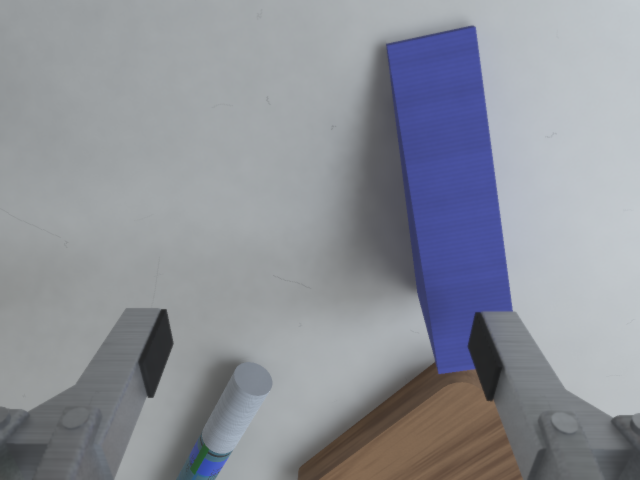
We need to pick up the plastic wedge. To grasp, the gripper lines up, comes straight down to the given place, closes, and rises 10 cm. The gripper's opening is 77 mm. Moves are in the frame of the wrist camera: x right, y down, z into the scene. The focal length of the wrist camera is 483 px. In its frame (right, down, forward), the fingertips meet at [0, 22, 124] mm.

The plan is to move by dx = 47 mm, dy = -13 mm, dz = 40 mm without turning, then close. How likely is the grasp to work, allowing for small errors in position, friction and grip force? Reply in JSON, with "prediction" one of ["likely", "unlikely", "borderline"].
{"prediction": "likely"}

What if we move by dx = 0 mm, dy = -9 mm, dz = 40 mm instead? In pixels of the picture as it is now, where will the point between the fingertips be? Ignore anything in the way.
[320, 280]

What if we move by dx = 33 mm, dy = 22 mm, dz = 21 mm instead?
[429, 387]

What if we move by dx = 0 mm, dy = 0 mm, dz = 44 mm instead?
[321, 304]
